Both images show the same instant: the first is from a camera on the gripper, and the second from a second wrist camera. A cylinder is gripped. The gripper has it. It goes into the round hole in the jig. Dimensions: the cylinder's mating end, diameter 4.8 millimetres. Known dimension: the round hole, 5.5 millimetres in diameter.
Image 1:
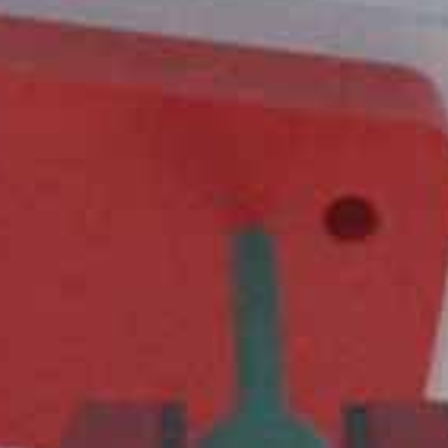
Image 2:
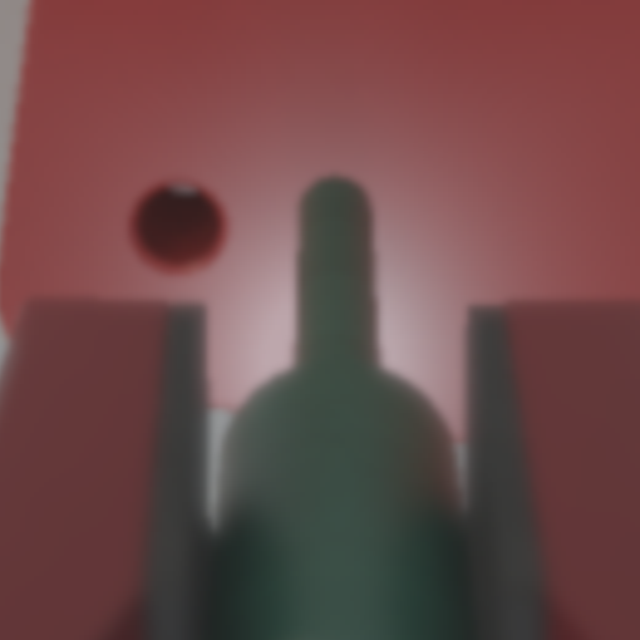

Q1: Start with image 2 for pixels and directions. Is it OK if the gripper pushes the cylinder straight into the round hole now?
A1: Not yet. Move the cylinder 10.0 mm to the left and 2.2 mm further from the camera. Then guide it straight in.
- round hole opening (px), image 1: [349, 221]
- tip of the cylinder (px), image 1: [253, 244]
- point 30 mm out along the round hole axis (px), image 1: [371, 377]
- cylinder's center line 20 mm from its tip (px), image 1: [256, 348]
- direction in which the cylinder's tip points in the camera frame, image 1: [0.03, -0.34, 0.94]
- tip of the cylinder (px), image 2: [335, 212]
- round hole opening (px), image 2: [178, 228]
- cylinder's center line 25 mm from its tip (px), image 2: [337, 368]
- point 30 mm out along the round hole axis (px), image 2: [154, 433]
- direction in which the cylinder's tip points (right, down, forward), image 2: [0.06, -0.13, 0.99]
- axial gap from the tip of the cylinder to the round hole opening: 1.7 mm
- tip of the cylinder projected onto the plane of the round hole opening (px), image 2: [335, 202]
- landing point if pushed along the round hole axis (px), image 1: [252, 236]
